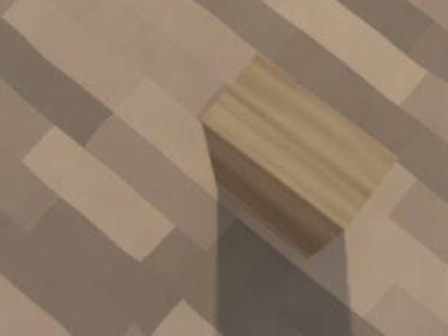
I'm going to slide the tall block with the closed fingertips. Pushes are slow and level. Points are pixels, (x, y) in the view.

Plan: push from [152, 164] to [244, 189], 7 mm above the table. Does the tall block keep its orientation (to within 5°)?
Yes
